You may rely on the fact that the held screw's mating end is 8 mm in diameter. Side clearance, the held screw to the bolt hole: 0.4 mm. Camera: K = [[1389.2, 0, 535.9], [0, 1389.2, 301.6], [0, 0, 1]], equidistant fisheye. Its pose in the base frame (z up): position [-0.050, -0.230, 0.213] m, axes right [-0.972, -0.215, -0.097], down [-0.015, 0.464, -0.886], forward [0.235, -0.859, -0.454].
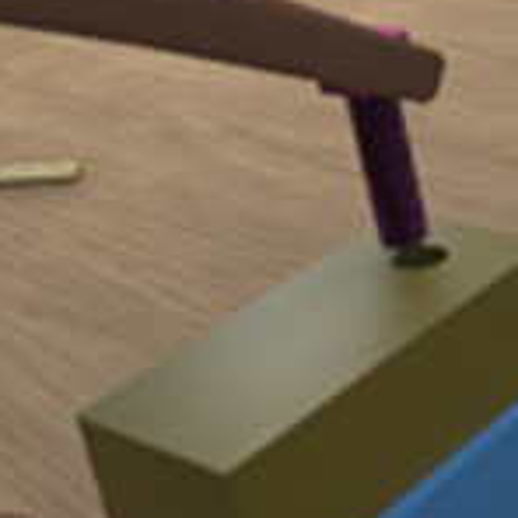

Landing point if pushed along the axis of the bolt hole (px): [406, 250]
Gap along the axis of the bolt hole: 2.0 mm
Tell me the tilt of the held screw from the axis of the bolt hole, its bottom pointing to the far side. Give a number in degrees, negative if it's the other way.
5
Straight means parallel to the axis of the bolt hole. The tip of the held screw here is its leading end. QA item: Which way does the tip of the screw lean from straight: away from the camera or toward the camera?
The tip leans 5° away from the camera.
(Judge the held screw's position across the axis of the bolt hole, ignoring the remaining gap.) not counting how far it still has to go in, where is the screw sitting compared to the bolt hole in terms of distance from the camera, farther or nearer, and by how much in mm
farther, 3.1 mm
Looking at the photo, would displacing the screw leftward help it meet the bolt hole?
No
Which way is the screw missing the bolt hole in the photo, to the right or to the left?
It's missing it to the left.
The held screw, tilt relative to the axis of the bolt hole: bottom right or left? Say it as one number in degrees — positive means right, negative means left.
4
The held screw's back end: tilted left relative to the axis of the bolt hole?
Yes
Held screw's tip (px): [404, 238]
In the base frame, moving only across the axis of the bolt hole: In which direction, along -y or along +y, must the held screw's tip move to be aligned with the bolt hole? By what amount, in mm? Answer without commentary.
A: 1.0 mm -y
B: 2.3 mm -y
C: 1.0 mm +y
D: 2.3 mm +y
D
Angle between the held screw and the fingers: 55°
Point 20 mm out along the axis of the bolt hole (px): [401, 130]
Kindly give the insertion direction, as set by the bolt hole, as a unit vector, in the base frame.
[0.00, 0.00, -1.00]
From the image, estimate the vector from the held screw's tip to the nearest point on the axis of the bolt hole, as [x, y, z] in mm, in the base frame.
[-2.7, 2.3, 0.0]
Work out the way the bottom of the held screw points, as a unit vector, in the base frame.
[-0.04, -0.11, -0.99]
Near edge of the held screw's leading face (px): [406, 250]
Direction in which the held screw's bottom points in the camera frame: [0.15, 0.83, 0.54]
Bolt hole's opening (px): [419, 257]
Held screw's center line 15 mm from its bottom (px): [383, 148]
